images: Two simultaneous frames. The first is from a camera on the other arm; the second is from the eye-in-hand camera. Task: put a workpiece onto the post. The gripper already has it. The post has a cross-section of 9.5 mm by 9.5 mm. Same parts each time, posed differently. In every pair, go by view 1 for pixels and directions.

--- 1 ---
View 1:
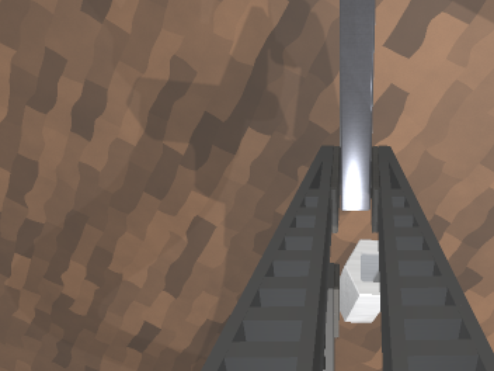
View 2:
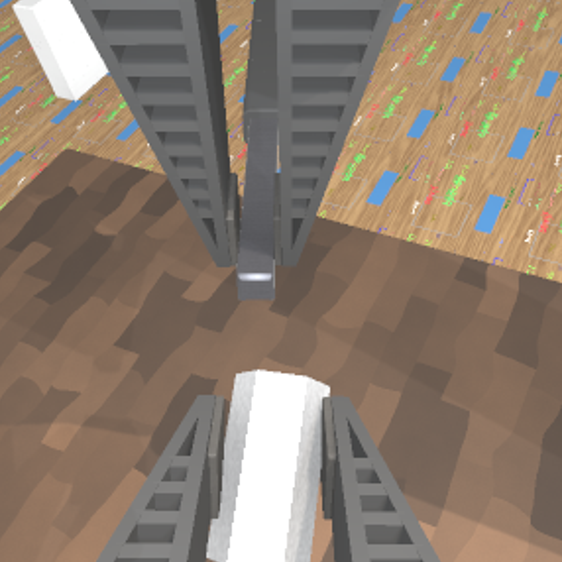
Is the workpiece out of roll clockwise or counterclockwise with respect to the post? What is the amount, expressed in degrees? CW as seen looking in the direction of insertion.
clockwise, 2°
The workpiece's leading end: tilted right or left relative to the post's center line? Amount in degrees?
right, 9°
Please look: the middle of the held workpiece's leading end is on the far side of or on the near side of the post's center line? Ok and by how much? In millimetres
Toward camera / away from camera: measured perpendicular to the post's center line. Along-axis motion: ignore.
far side, 0.7 mm
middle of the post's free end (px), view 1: (355, 203)
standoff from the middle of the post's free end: 27.3 mm

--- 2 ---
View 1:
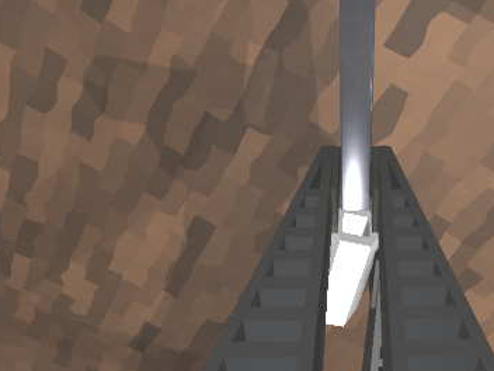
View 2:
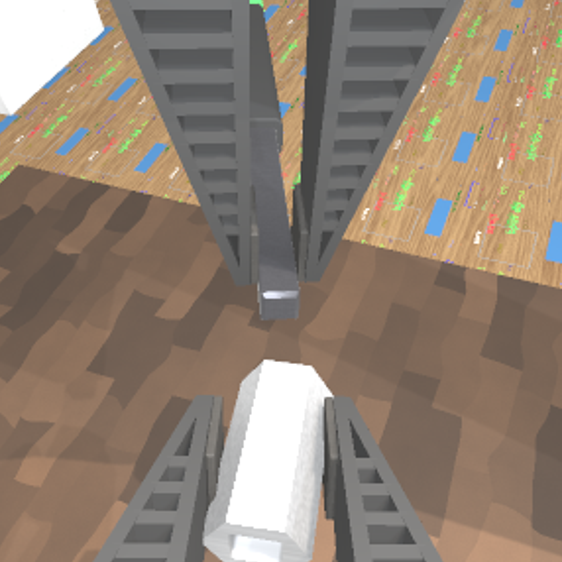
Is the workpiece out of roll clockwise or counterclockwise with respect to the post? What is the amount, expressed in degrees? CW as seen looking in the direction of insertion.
0°
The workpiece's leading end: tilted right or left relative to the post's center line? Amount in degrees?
right, 14°
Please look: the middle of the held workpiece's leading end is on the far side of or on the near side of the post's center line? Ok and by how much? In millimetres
far side, 8.9 mm
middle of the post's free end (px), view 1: (355, 203)
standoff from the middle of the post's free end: 16.4 mm

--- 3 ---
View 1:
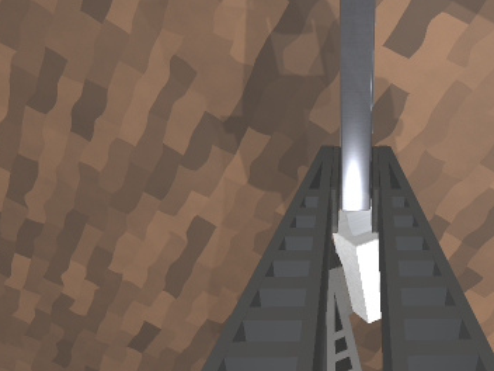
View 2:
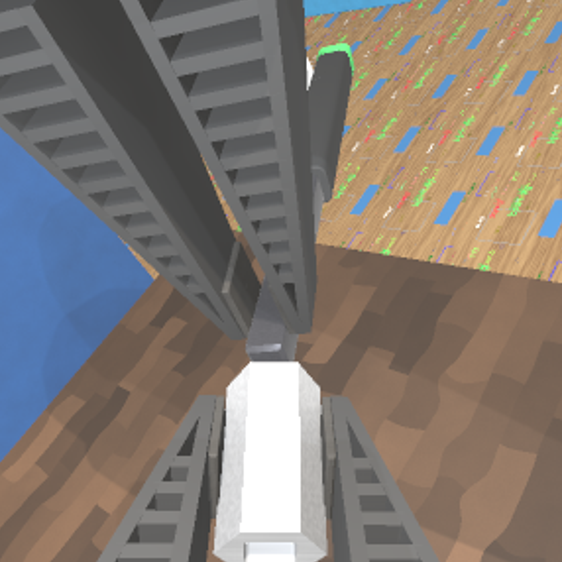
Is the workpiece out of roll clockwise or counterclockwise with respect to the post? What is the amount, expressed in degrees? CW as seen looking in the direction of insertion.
clockwise, 18°
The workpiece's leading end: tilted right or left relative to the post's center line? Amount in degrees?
left, 7°
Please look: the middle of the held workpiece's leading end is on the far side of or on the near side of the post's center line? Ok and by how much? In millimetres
far side, 0.3 mm
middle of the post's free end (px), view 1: (355, 203)
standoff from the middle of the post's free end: 7.3 mm
